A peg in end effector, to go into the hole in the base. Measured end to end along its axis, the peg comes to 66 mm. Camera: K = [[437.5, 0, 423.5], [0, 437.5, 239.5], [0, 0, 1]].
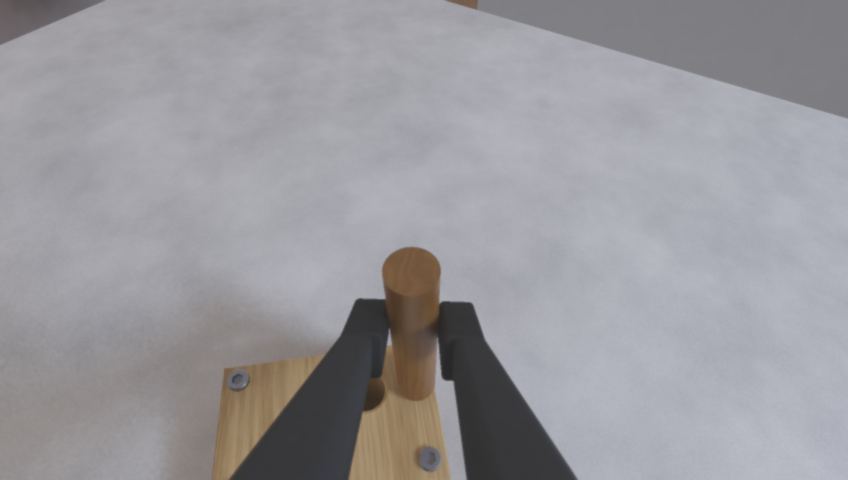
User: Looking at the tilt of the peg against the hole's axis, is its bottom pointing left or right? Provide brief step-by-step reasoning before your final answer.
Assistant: Bottom at (416, 381)
50 mm back along its center line: (413, 306)
If it were straight, that would be at (420, 307)
The difference has a component of 7.7 px left
At about 4.17 px/mm, that's 7.7 / 4.17 = 1.8 mm
Its back end leans asin(1.8 / 50) = 2° that way, so its bottom points right
So: right
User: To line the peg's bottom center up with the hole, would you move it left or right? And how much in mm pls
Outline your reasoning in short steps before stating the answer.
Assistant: Bottom at (416, 381), hole at (365, 390)
Gap along the axis ≈ 2.3 mm
Pushed straight in, it lands at (416, 384)
Its miss has a component of 51.2 px right
Scale that way ≈ 3.03 px/mm
Offset = 51.2 / 3.03 = 16.9 mm
So: 16.9 mm left
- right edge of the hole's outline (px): (384, 388)
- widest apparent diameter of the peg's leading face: 38 px
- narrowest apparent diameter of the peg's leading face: 37 px
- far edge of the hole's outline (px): (364, 371)
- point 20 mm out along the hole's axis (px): (360, 367)
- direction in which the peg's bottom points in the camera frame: [0.00, 0.62, 0.79]
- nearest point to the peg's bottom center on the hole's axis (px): (364, 387)
